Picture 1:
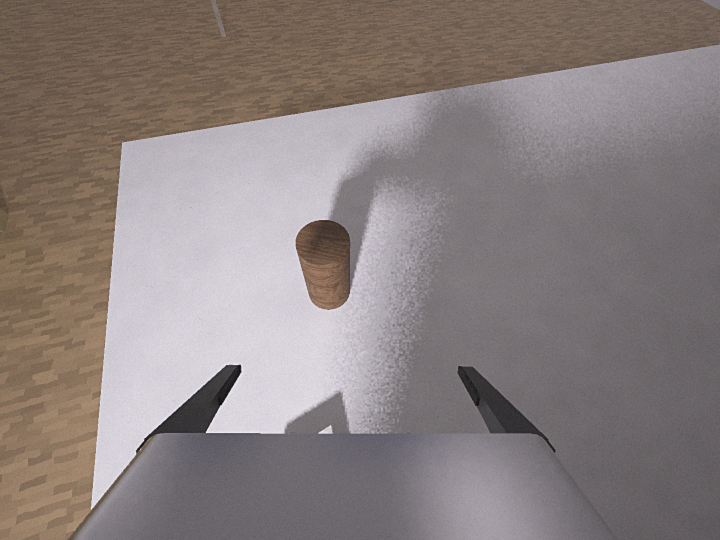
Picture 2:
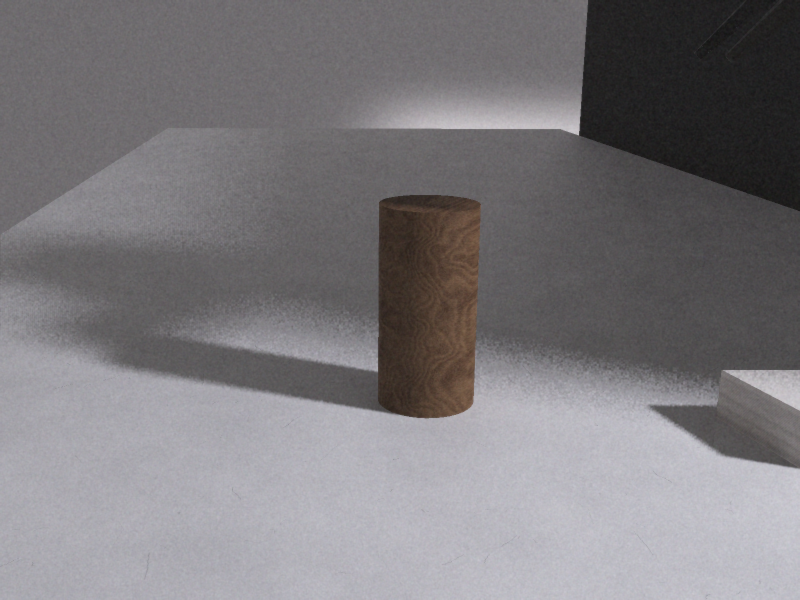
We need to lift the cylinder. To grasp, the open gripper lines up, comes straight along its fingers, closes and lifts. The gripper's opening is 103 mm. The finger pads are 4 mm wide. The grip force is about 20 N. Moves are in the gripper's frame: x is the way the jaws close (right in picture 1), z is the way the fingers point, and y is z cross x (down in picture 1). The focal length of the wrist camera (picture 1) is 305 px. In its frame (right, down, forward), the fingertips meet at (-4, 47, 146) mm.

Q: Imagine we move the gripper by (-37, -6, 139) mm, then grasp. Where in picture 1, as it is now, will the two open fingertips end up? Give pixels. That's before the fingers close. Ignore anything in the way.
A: (254, 272) and (368, 274)

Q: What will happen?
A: A finger catches its edge, and pushes it aside.

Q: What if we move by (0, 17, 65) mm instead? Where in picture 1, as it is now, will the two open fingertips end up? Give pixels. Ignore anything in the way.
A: (276, 335) and (424, 337)

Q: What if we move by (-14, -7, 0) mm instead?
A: (210, 353) and (430, 355)

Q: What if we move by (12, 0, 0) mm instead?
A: (267, 368) and (482, 369)

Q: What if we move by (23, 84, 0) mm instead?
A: (297, 503) and (483, 502)

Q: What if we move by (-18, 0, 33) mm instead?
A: (230, 334) and (408, 336)

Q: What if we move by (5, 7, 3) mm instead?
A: (255, 377) and (464, 378)

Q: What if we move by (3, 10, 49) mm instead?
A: (274, 336) and (435, 337)

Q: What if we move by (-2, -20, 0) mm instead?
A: (234, 328) and (458, 330)
